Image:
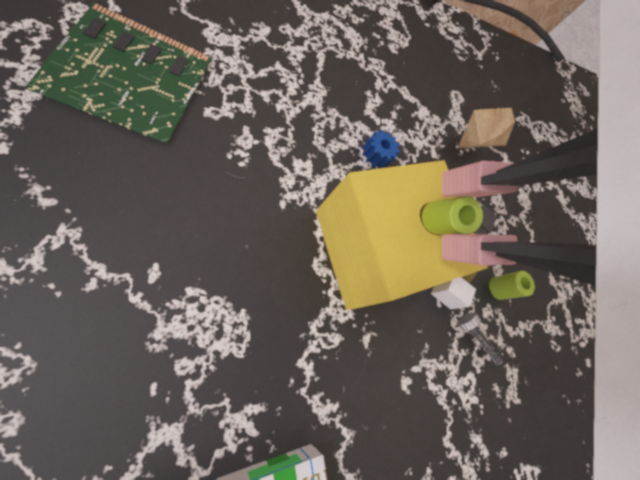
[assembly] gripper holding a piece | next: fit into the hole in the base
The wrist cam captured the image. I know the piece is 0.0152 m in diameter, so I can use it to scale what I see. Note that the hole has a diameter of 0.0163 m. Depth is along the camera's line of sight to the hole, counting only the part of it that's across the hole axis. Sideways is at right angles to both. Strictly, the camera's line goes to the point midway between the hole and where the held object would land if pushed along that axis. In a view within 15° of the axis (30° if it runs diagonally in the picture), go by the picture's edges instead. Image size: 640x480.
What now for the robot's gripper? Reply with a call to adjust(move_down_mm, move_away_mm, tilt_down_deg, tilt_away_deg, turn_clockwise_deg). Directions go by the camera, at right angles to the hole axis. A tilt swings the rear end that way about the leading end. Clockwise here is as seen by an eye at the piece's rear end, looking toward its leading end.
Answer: adjust(0.1, 2.1, -14, 13, 0)
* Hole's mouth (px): (434, 218)
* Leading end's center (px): (436, 217)
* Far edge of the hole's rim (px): (445, 212)
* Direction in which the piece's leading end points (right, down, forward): [-0.27, -0.02, 0.96]
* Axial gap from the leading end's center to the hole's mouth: 4.0 mm
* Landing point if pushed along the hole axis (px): (431, 220)
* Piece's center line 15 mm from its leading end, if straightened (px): (460, 204)
